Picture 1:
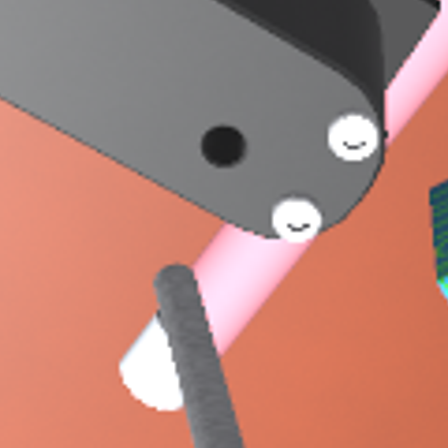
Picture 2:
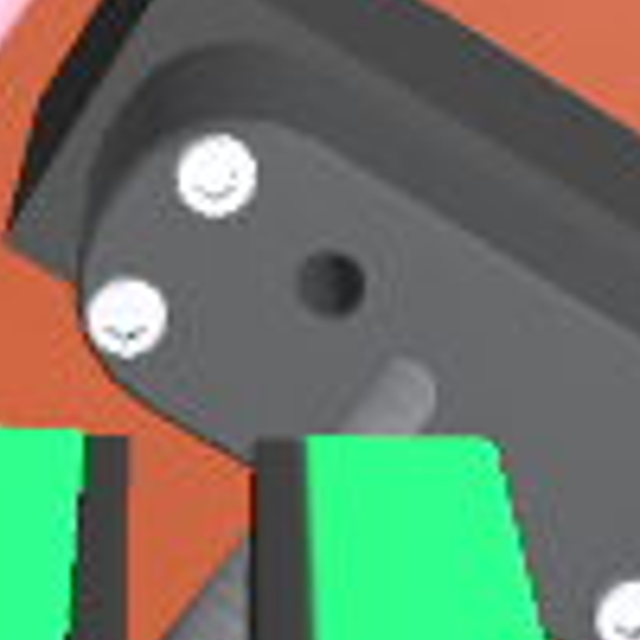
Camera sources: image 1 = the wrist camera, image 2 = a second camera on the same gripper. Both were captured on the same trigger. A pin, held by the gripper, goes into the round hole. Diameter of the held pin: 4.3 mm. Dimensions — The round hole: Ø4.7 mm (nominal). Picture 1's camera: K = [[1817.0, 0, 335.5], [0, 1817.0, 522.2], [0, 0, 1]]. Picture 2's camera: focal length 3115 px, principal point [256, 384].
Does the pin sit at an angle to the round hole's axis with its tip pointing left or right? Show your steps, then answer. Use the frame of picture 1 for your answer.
Tip at [174, 280]
20 mm back along its center line: [208, 406]
If it were straight, that would be at [158, 394]
The difference has a component of 50.9 px right
At about 11.1 px/mm, that's 50.9 / 11.1 = 4.6 mm
Its rear end leans asin(4.6 / 20) = 13° that way, so its tip points left
Answer: left
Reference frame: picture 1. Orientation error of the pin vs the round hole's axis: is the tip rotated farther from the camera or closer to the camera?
closer
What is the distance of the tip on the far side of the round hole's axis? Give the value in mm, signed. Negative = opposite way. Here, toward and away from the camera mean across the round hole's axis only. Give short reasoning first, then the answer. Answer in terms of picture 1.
Picture 1: tip at [174, 280], round hole at [224, 146]
Picture 2: tip at [402, 392], round hole at [328, 287]
Let g be the gap along the axis, d the offset away from picture 1's camera, and s the offset to the right in picture 1
s ≈ -3.4 mm
In picture 1 it looks 13.5 mm out along the axis: 0.45 g + 0.9 d + 0.02 s = 13.5
In picture 2 it looks 7.0 mm out along the axis: 0.28 g - 0.92 d - 0.26 s = 7.0
Solving: g = 27.0 mm, d = 1.6 mm
Answer: +1.6
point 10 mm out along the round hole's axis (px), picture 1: [219, 189]
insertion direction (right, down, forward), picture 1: [0.00, -0.61, 0.79]
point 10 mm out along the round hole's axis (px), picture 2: [333, 328]
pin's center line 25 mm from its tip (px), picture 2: [326, 493]
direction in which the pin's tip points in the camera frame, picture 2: [0.21, -0.22, 0.95]
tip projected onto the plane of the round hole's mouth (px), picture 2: [380, 273]
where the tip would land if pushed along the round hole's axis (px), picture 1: [192, 155]
